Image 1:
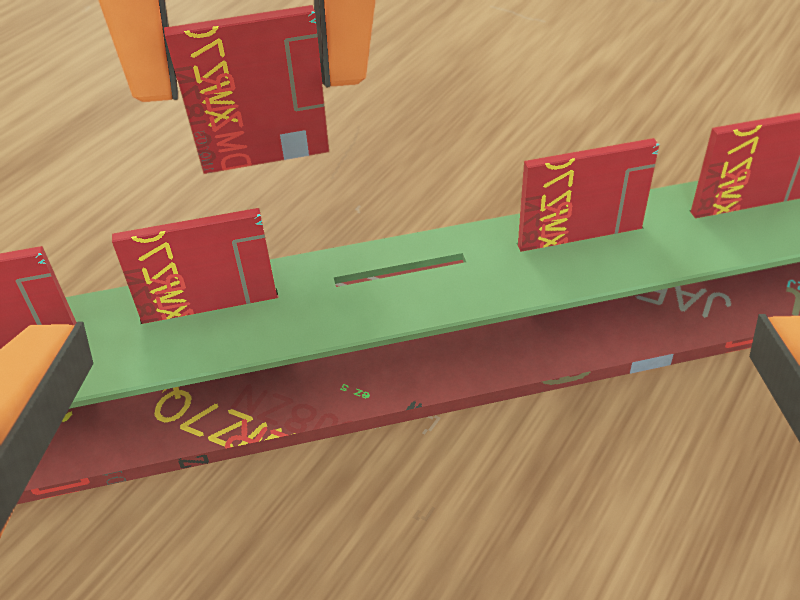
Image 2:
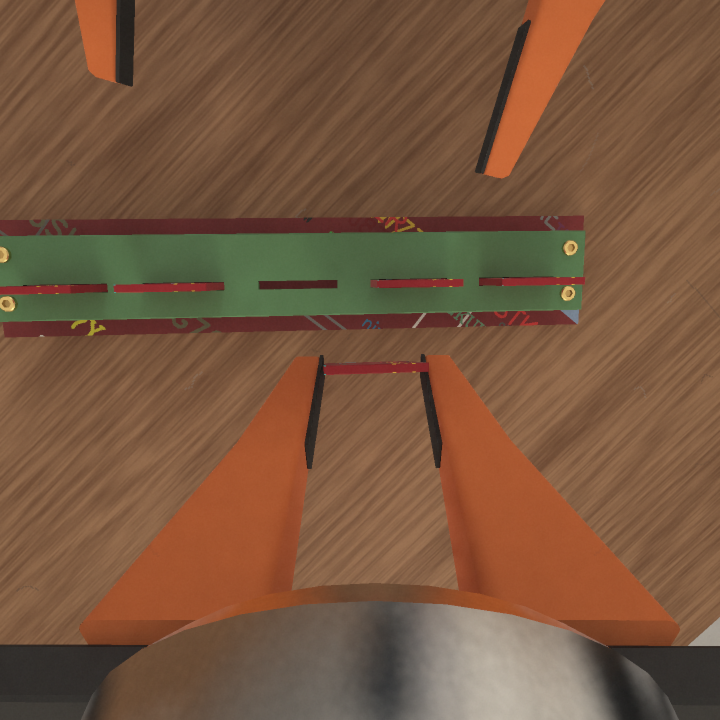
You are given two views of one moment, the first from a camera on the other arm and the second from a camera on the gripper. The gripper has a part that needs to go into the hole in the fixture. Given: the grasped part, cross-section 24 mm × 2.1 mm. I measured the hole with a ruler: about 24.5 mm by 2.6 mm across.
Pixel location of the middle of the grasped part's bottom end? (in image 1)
(266, 159)
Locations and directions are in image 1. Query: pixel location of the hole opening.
(400, 269)
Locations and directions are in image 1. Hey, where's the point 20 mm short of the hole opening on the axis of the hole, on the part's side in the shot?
(395, 183)
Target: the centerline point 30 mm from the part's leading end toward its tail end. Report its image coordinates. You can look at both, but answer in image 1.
(241, 29)
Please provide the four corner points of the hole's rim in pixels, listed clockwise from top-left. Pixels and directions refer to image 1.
(333, 277), (462, 253), (466, 262), (335, 287)
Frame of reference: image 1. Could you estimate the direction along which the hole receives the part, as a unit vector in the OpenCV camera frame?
[0.04, 0.70, 0.71]
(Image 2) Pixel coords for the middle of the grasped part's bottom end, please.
(365, 365)
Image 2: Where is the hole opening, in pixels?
(298, 284)
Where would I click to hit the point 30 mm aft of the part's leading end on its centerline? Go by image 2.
(376, 368)
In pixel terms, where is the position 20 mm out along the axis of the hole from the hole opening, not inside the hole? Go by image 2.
(292, 285)
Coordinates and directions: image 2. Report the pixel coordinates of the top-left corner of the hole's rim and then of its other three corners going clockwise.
(258, 281), (337, 279), (337, 288), (258, 289)
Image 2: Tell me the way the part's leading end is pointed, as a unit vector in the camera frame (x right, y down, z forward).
[-0.07, 0.02, 1.00]
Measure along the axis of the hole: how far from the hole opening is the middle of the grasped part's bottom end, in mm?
11.8 mm
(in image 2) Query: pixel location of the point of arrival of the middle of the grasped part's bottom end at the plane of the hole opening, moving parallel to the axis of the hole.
(363, 358)
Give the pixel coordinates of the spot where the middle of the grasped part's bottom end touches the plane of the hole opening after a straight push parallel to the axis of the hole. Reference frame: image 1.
(275, 208)
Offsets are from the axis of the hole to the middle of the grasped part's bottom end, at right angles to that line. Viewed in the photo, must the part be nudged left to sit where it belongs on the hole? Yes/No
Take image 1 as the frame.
No
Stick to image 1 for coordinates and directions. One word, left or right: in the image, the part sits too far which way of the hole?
left
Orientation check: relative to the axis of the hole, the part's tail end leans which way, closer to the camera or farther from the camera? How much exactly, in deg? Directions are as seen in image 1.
Closer, 10°
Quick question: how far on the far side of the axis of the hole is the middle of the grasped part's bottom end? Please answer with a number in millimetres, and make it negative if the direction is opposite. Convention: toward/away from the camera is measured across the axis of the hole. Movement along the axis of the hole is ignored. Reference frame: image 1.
22.0
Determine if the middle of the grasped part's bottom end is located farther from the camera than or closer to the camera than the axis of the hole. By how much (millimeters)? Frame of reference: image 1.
Farther, 22.0 mm
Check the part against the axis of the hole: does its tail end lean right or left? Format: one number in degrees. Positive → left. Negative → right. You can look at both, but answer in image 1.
-1
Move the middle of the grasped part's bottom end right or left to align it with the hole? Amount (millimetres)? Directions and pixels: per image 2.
Left, 20.4 mm
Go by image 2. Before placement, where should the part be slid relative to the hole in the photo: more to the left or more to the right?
It should be slid more to the left.
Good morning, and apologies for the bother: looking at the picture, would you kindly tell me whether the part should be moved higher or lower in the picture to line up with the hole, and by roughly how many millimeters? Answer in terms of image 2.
Higher, by 23.7 mm
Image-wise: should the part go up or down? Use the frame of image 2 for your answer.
Up
